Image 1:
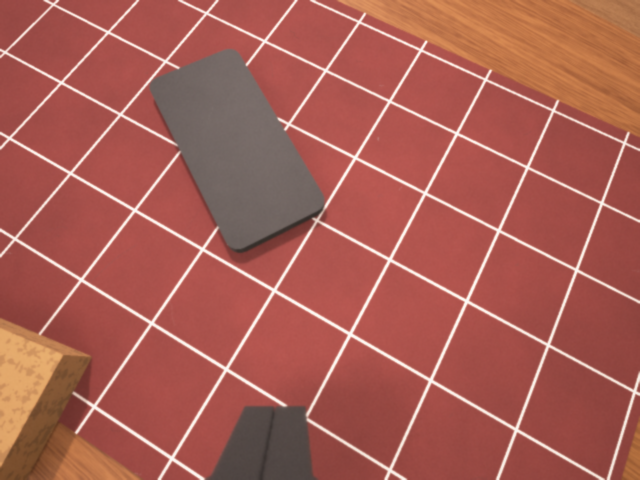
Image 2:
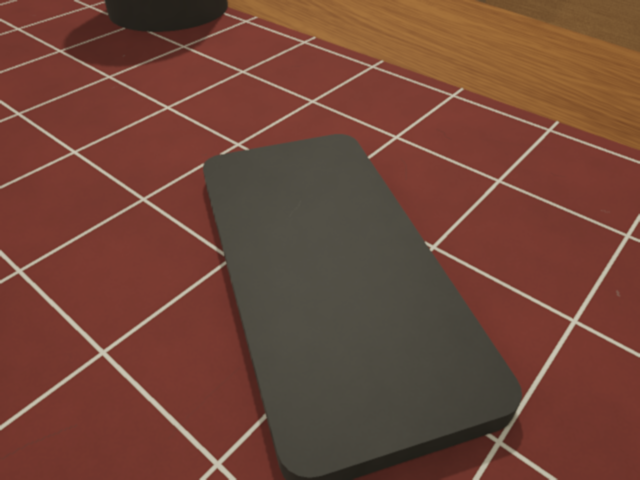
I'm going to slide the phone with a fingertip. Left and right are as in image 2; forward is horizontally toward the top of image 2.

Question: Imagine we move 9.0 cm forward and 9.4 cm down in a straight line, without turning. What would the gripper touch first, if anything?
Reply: Nothing
